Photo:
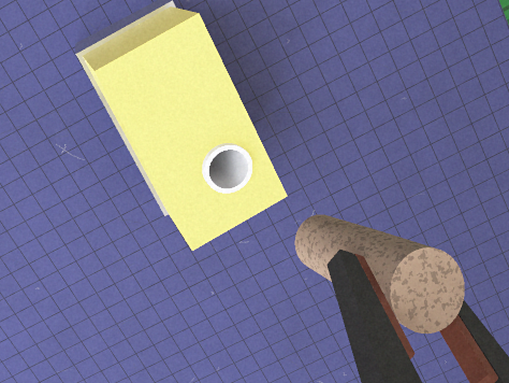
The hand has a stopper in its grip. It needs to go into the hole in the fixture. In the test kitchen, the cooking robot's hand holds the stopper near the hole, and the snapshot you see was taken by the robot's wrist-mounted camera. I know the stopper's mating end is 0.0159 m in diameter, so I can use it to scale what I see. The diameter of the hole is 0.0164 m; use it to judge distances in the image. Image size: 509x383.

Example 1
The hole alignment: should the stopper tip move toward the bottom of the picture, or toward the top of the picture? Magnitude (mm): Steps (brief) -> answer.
Tip at x=320, y=241, hole at x=228, y=169
Gap along the axis ≈ 77.8 mm
Pushed straight in, it lands at x=216, y=150
Its miss has a component of 19.5 px toward the top of the picture
Scale that way ≈ 2.41 px/mm
Offset = 19.5 / 2.41 = 8.1 mm
So: Down, 8.1 mm
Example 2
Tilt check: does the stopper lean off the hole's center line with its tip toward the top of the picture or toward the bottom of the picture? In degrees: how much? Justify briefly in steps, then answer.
Tip at x=320, y=241
30 mm back along its center line: x=400, y=278
If it were straight, that would be at x=394, y=307
The difference has a component of 27.5 px toward the top of the picture
At about 4.35 px/mm, that's 27.5 / 4.35 = 6.3 mm
Its tail end leans asin(6.3 / 30) = 12° that way, so its tip points toward the bottom of the picture
So: Down, 12 degrees
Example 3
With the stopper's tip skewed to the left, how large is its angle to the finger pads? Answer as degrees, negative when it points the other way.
-2
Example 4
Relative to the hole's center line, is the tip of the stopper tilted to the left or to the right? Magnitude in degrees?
Left, 2 degrees
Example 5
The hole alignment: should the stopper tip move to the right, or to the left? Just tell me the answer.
Right
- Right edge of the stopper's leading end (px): x=344, y=239
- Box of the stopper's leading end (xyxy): [295, 214, 344, 269]
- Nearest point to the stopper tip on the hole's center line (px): x=336, y=269
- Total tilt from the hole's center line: 12 degrees
